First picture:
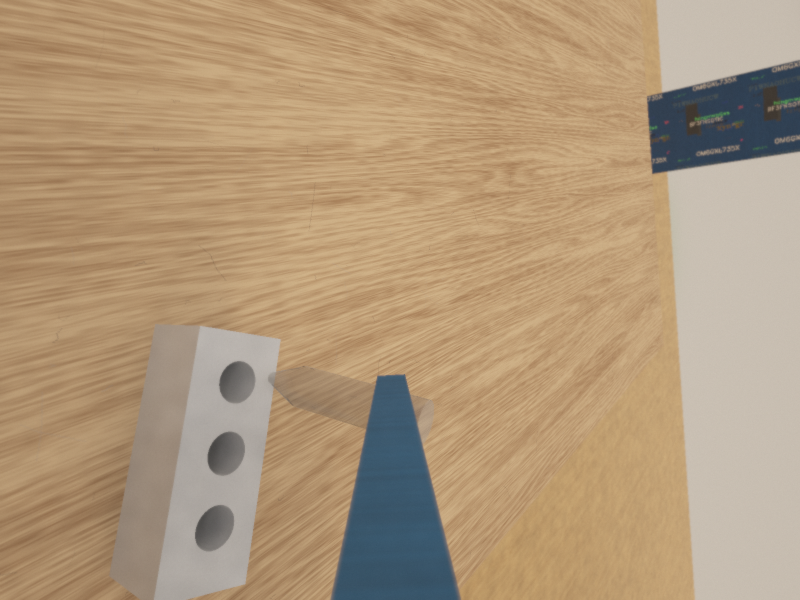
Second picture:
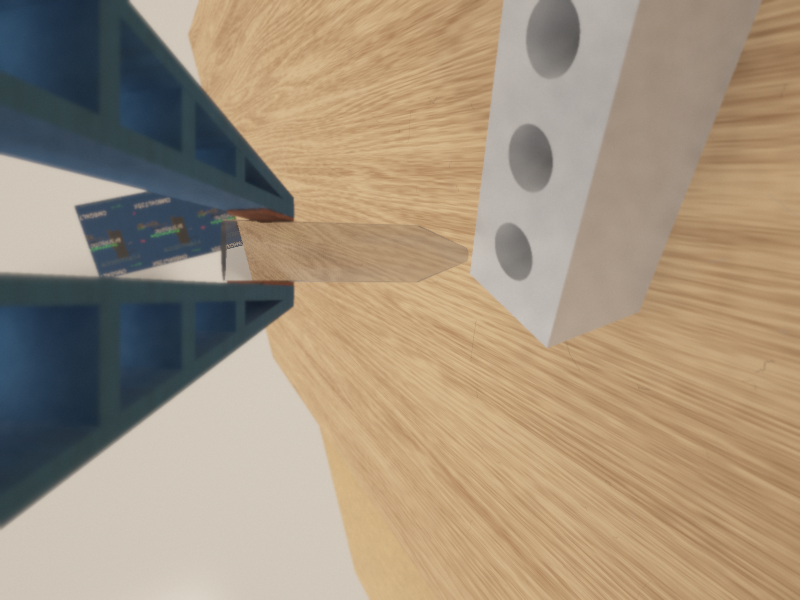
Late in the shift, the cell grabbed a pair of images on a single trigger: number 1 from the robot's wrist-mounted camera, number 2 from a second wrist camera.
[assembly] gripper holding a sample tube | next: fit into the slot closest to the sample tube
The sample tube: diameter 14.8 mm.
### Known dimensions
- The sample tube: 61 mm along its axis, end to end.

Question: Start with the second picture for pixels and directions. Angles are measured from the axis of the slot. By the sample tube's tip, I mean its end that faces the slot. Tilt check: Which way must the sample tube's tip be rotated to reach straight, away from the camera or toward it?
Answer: The tip must be rotated 7.6° away from the camera.

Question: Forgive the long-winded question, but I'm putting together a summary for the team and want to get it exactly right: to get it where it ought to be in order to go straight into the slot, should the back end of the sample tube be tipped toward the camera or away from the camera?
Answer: Toward

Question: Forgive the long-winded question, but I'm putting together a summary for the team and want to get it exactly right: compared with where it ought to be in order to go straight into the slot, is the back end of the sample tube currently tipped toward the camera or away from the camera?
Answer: Away

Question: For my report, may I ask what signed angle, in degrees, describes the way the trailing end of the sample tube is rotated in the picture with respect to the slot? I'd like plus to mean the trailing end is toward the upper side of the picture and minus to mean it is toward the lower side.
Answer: +16.6°

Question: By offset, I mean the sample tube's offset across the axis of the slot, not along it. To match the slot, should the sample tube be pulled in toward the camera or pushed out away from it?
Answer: Pulled in

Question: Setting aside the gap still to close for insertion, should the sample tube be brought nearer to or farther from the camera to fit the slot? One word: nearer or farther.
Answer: nearer

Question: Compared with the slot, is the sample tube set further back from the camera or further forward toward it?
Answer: Further back

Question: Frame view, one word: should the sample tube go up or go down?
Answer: down
